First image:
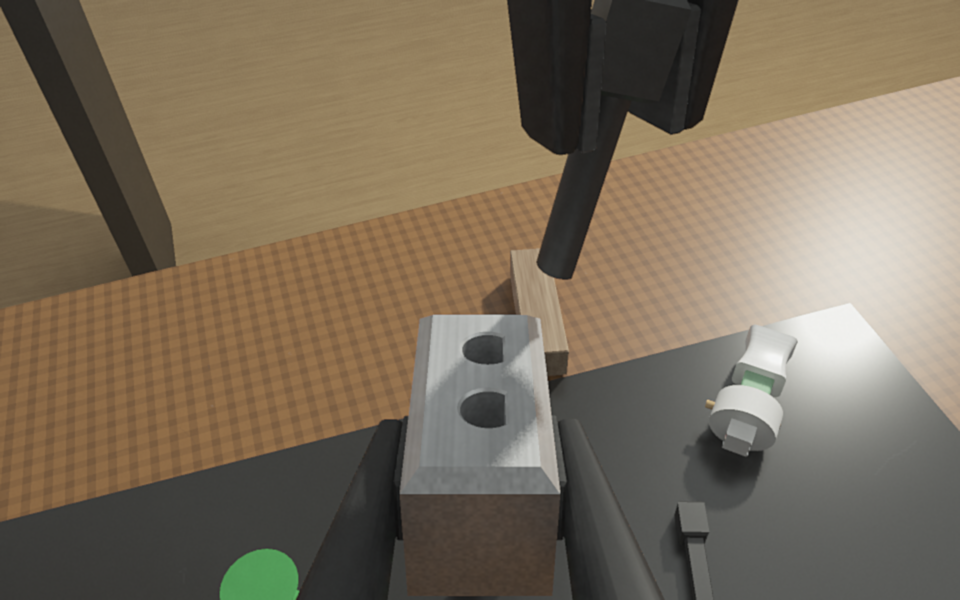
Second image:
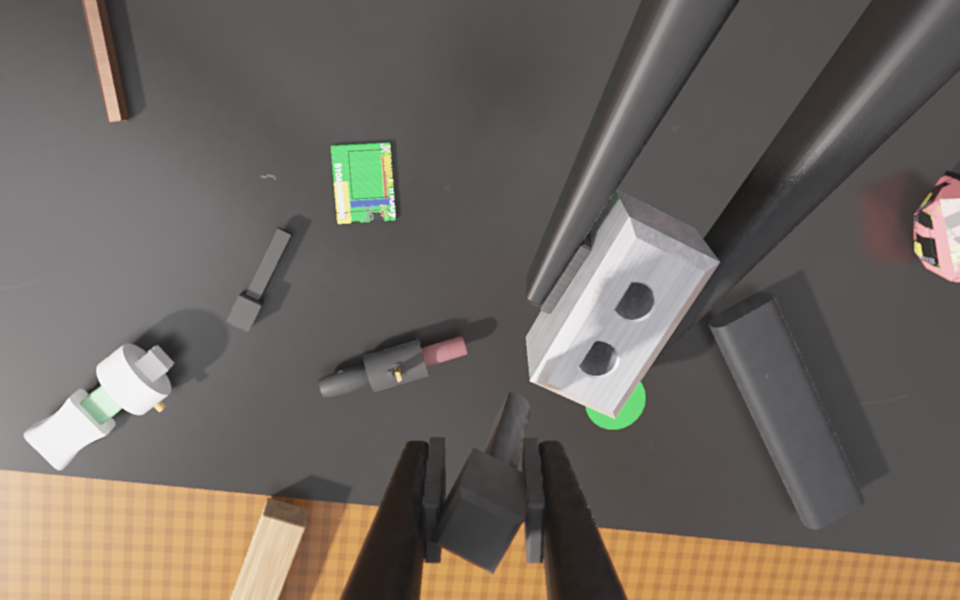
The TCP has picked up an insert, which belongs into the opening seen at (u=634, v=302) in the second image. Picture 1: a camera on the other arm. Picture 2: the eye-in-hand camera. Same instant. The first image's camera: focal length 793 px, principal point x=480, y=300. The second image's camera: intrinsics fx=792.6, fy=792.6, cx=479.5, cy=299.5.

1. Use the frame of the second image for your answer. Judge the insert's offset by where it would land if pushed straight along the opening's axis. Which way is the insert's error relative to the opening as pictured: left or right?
Left

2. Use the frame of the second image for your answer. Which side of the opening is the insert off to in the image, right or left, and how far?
Left, 26.6 mm

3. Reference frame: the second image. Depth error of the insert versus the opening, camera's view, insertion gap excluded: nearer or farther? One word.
farther

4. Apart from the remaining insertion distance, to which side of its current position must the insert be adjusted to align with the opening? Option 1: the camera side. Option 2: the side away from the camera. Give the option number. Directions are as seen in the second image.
1

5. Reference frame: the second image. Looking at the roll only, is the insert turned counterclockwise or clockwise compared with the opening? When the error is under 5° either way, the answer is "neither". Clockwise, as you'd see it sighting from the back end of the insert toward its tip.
neither

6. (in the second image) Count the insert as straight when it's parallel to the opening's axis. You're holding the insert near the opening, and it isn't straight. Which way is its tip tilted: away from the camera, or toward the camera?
away

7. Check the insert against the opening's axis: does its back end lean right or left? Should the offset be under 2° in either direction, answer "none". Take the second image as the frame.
Left

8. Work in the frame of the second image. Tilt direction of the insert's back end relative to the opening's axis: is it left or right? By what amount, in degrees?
Left, 6°
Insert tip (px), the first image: x=557, y=266
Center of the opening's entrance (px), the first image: x=488, y=407
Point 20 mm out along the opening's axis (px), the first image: x=489, y=280
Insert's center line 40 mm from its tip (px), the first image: x=636, y=20
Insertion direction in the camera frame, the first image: [0.00, 0.84, 0.54]
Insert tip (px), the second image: x=511, y=409
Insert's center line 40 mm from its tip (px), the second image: x=480, y=515
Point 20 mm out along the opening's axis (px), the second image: x=654, y=352
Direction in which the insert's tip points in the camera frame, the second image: [0.15, -0.25, 0.96]
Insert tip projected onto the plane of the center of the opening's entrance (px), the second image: x=510, y=394
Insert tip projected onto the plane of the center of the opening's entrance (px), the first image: x=555, y=296

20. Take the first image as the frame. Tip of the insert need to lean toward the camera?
Yes
